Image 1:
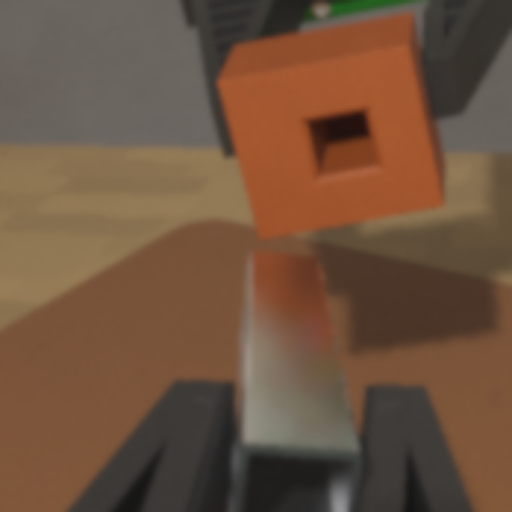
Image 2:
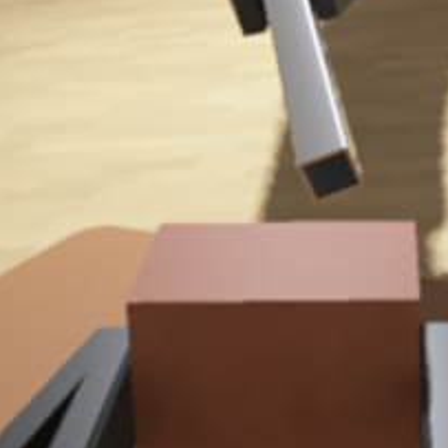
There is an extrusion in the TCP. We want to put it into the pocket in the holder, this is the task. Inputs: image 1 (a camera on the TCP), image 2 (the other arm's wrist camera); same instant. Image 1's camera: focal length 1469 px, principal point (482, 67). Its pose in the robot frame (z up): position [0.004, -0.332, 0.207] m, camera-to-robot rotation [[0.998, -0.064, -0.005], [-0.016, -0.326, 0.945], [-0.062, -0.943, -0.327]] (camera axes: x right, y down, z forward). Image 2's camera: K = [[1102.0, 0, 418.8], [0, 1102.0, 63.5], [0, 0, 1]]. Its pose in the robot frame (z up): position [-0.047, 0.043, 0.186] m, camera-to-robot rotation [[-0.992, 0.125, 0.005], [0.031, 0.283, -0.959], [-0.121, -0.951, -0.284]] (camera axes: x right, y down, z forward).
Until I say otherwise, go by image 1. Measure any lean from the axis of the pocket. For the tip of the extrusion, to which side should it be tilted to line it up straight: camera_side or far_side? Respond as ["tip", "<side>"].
["tip", "camera_side"]

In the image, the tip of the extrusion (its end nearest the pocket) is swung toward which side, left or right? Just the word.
left

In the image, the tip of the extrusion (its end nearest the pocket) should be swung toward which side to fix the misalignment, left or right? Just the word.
right

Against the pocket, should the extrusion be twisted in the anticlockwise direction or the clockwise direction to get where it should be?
anticlockwise

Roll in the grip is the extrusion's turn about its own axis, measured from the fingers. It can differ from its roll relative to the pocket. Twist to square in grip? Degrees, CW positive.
-5°

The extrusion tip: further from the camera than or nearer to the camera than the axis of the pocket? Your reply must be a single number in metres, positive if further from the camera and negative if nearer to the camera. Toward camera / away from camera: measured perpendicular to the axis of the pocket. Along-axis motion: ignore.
0.0020

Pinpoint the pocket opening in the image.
(342, 145)

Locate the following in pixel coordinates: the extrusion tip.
(280, 288)

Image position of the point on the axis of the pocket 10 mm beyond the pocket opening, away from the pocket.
(337, 167)

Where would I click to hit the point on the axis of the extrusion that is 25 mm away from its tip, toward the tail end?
(283, 327)

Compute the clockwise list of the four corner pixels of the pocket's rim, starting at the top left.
(305, 123), (365, 112), (378, 167), (319, 178)

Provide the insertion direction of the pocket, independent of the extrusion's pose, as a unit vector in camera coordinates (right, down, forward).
[-0.02, -0.32, 0.95]

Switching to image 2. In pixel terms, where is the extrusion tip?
(331, 175)

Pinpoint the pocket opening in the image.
(279, 325)

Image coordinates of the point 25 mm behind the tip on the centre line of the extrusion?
(313, 102)

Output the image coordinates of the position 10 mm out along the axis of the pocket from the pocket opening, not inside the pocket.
(285, 290)

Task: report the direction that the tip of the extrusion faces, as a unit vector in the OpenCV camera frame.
[0.21, 0.51, -0.84]

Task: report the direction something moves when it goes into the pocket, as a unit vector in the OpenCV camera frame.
[0.03, 0.29, -0.96]

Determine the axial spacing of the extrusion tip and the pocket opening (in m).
0.0529

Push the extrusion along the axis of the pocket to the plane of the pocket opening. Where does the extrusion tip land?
(313, 325)

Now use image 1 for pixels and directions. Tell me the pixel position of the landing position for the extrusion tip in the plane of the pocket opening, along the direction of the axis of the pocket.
(315, 150)

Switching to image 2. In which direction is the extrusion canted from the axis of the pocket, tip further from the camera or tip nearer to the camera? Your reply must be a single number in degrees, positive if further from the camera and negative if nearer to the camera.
12

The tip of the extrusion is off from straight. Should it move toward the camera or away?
toward

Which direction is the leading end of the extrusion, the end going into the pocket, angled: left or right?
right

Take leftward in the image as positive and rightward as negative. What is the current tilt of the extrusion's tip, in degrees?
-12°
